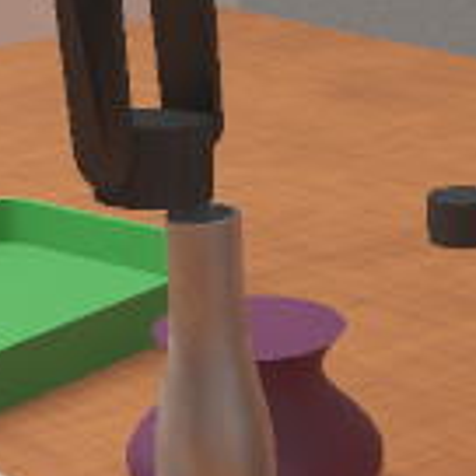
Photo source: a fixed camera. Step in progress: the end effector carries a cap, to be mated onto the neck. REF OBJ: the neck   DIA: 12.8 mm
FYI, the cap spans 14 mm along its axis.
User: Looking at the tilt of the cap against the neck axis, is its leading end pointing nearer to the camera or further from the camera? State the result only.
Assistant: Nearer

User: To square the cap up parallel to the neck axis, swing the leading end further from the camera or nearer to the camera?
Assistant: Further

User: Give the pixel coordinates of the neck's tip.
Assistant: (202,213)

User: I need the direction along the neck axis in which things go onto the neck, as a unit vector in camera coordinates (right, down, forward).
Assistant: [0.06, 0.97, 0.25]

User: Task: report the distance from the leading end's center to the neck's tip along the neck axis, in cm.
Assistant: 0.1 cm

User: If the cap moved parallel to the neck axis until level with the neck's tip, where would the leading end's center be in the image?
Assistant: (153,204)

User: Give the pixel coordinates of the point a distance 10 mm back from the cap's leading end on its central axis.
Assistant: (153,139)

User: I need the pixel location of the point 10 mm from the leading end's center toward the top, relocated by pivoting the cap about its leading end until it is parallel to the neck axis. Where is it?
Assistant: (149,140)

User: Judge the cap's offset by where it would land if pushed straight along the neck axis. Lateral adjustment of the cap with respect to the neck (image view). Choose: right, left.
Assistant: Right

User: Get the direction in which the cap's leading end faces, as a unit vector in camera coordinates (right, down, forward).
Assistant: [-0.01, 0.98, 0.18]

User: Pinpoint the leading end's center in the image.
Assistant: (152,198)

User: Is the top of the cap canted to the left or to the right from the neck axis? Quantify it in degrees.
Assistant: Right, 4 degrees

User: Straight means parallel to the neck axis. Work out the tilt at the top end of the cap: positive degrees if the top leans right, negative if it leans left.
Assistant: +4°

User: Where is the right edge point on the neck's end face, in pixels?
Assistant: (241,211)

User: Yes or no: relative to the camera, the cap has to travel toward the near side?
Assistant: Yes

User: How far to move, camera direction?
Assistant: 6 mm toward the camera.
